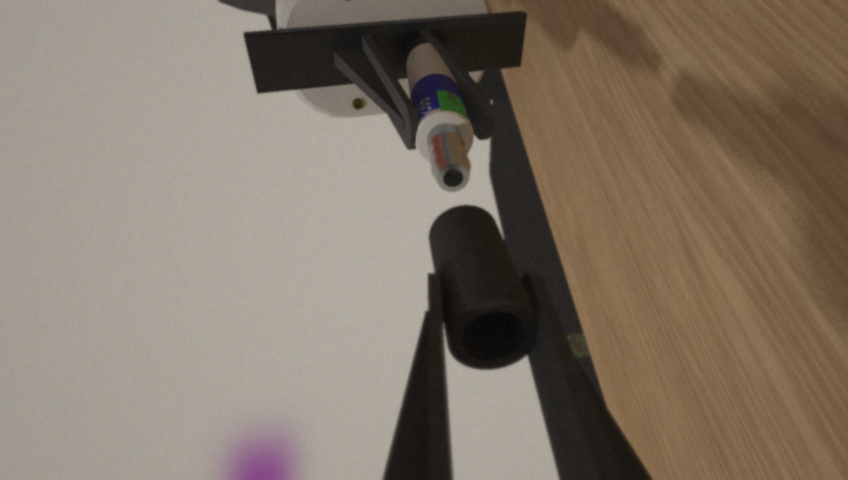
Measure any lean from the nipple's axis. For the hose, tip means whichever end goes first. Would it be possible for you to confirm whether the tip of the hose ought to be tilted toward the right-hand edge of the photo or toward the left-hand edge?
It ought to be tilted toward the right-hand edge.

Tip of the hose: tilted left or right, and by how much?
Left by 2°

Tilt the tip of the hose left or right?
Right

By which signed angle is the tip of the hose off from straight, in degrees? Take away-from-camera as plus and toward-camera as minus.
+6°

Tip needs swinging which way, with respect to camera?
Toward the camera.

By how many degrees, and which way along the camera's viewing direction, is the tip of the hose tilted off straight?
6° away from the camera

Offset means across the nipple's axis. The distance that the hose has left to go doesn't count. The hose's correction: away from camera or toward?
Toward the camera.
